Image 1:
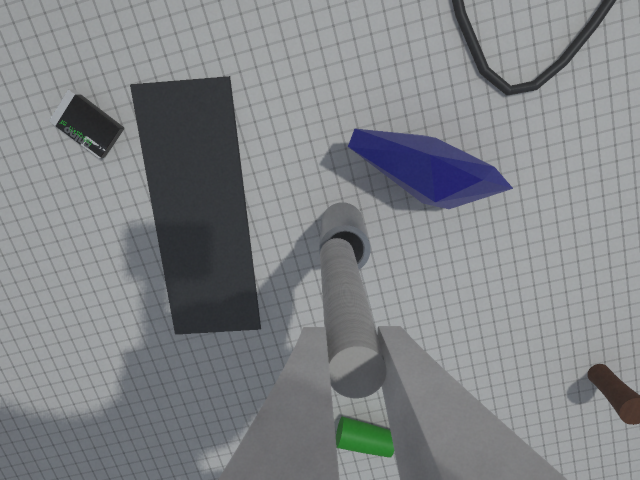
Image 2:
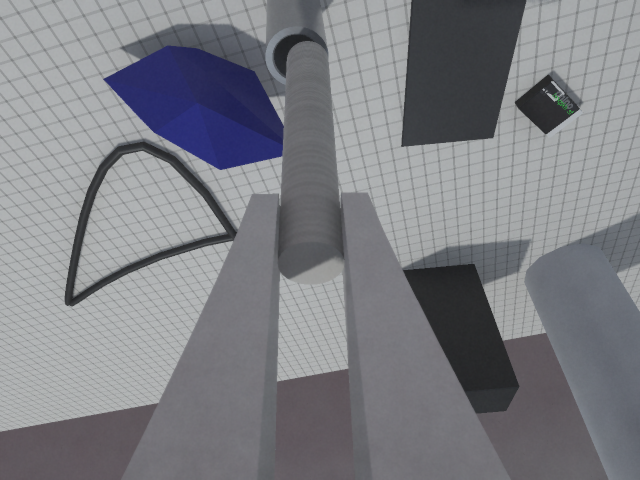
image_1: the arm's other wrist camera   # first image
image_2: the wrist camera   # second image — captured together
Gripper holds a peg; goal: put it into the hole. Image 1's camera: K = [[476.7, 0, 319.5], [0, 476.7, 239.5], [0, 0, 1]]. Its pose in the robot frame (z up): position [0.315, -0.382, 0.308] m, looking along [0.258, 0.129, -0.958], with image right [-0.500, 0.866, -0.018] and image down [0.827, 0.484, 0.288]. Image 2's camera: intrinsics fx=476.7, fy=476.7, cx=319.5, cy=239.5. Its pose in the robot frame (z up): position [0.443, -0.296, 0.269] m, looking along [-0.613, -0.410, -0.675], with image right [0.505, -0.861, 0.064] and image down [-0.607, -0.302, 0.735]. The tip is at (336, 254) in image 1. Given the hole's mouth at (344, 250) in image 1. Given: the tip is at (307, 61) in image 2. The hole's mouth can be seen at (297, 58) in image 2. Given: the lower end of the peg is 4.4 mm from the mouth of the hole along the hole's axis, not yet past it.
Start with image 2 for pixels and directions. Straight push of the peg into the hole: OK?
No. Swing the peg's back end 2.2 deg right, pivoting on its tip. Move the peg 3.8 mm left. Then guide it straight in.

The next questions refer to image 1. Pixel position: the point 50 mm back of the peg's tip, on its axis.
(344, 299)

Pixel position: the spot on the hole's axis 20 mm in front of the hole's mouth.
(346, 264)

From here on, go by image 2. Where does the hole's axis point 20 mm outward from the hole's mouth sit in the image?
(298, 85)

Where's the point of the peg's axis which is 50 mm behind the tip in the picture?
(309, 142)

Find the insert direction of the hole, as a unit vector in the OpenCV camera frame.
[-0.06, -0.73, 0.68]

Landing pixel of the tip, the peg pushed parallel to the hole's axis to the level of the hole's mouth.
(307, 56)

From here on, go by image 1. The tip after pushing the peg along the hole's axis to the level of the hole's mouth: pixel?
(336, 251)
